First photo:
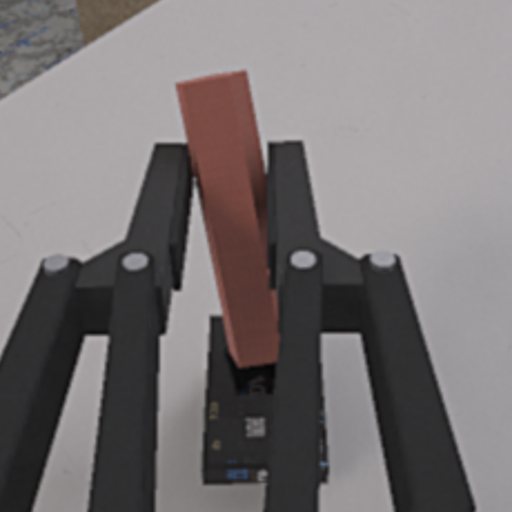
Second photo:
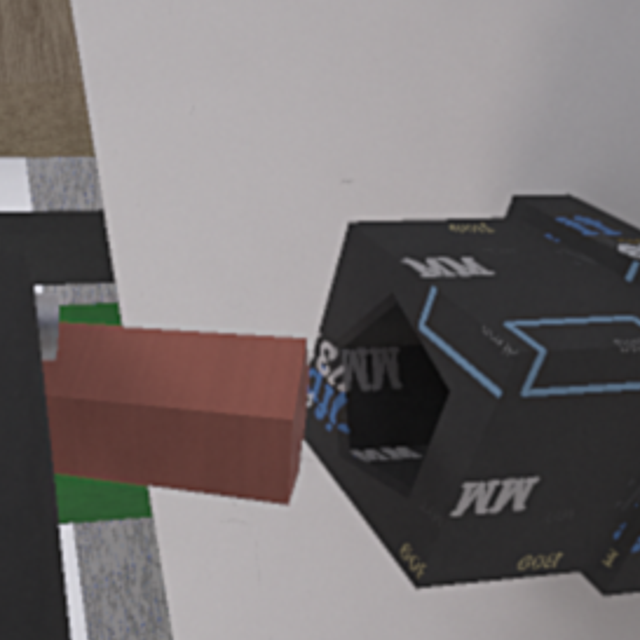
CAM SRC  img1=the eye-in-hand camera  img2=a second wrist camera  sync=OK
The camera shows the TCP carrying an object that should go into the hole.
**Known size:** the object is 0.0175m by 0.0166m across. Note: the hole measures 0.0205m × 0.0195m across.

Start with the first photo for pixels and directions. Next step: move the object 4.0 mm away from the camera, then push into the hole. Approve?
Not yet. Swing the object's back end 9 deg right and 32 deg toward the camera, pivoting on its tip. Then make that move, and guide it straight in.
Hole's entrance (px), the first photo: (263, 363)
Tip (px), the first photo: (263, 350)
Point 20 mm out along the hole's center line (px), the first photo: (262, 316)
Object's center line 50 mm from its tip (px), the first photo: (224, 153)
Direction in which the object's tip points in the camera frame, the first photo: [0.18, 0.97, 0.15]
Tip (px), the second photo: (299, 422)
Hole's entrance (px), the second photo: (380, 396)
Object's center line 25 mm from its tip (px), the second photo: (78, 400)
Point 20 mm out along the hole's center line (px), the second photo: (212, 407)
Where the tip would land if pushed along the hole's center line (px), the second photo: (399, 416)
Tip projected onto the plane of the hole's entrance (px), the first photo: (264, 376)
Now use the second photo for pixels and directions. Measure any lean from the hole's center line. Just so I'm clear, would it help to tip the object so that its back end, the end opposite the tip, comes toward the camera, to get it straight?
Yes
